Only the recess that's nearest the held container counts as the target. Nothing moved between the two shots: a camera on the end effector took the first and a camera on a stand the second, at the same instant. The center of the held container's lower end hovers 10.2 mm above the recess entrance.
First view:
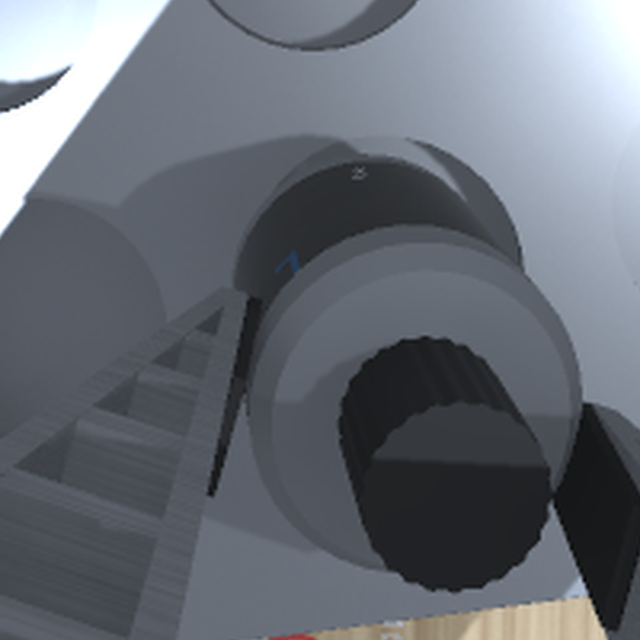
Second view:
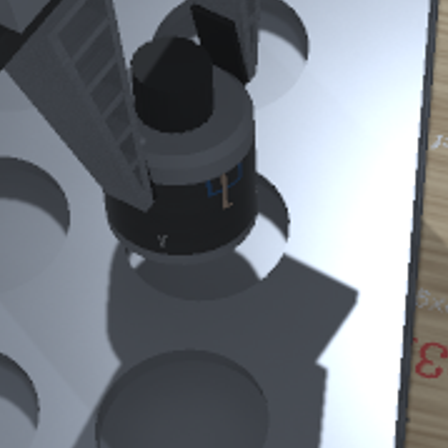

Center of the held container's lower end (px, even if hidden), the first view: (359, 277)
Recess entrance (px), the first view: (384, 272)
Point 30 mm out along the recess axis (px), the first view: (388, 365)
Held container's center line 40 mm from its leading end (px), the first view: (439, 457)
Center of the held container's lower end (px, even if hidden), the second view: (182, 214)
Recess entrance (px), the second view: (206, 229)
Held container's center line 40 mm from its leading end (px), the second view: (172, 84)
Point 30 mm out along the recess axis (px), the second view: (183, 154)
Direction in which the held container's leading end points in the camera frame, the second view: [-0.11, 0.58, 0.81]
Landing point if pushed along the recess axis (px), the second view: (190, 239)
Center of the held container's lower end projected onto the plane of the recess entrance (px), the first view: (360, 251)
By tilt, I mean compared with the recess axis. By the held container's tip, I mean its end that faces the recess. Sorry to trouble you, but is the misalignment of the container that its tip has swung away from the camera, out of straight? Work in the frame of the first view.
No
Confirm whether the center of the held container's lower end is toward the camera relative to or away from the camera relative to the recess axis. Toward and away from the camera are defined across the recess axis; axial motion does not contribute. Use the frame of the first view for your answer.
Toward
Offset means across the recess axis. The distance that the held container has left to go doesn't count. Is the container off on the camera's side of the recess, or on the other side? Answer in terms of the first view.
the camera's side
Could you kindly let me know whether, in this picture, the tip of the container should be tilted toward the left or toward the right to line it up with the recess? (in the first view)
The tip should be tilted toward the right.
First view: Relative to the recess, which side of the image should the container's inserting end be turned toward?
Right
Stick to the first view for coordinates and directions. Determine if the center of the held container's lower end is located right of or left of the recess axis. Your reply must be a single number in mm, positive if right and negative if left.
-3.4
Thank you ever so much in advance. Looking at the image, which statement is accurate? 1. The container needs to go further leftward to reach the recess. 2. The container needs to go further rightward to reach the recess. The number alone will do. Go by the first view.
2
